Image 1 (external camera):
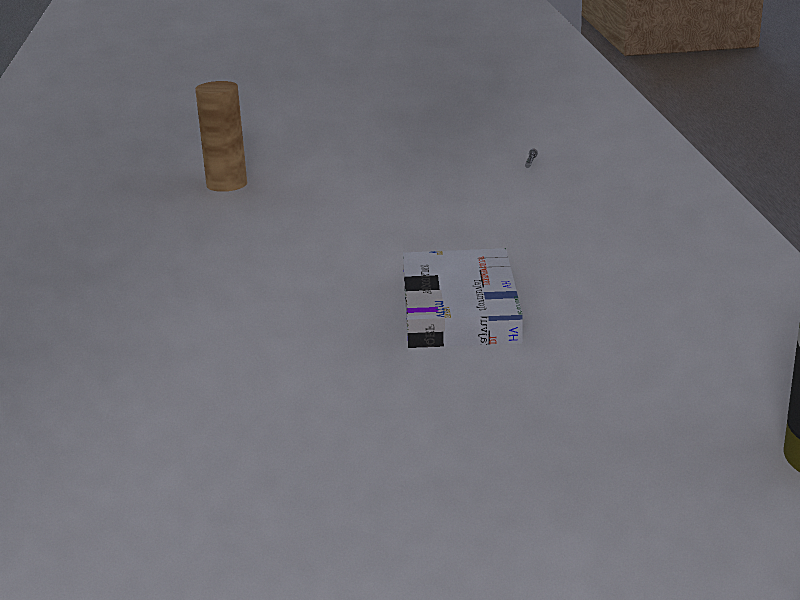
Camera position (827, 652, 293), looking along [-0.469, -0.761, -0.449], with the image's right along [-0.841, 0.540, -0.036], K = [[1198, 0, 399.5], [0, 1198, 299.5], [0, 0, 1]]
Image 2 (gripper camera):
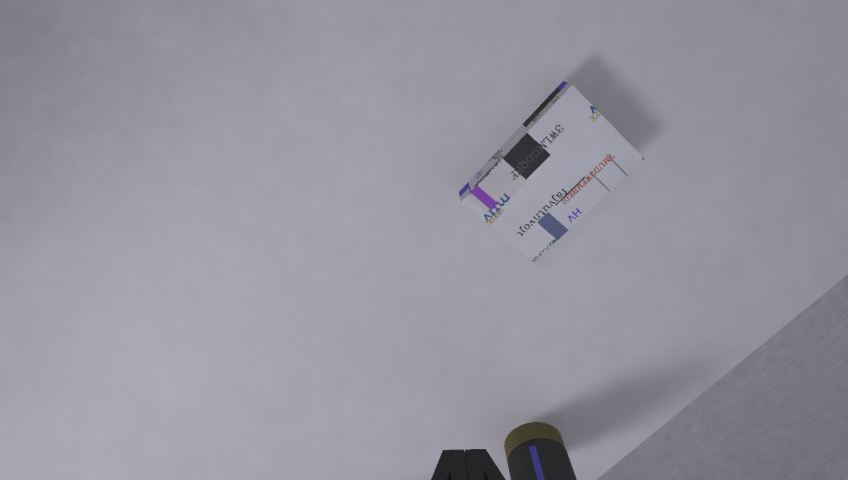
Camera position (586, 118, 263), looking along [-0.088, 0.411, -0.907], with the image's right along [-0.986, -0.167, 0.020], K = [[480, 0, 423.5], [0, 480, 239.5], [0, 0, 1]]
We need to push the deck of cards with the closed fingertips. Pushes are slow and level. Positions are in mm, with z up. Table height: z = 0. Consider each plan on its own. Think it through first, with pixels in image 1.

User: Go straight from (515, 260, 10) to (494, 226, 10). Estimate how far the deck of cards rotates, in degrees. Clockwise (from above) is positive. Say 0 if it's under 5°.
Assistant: Center of mass: (459, 295)
Path: (528, 358) to (518, 319)
Looking along the push, its line passes 28 mm right of the center of mass.
Pushing on the right turns it counterclockwise.
Answer: -12

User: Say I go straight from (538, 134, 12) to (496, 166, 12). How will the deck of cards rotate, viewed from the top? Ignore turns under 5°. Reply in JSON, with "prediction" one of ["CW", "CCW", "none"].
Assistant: Center of mass: (459, 295)
Path: (350, 275) to (447, 275)
Looking along the push, its line passes 17 mm left of the center of mass.
Pushing on the left turns it clockwise.
Answer: {"prediction": "CW"}

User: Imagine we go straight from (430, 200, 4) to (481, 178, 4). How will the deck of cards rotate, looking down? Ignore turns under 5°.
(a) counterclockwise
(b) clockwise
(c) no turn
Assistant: Center of mass: (459, 295)
Path: (581, 278) to (483, 288)
Looking along the push, its line passes 13 mm right of the center of mass.
Pushing on the right turns it counterclockwise.
Answer: a

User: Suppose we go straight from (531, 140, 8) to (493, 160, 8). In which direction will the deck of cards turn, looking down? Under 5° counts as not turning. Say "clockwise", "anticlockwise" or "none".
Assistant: Center of mass: (459, 295)
Path: (367, 281) to (446, 275)
Looking along the push, its line passes 25 mm left of the center of mass.
Pushing on the left turns it clockwise.
Answer: clockwise
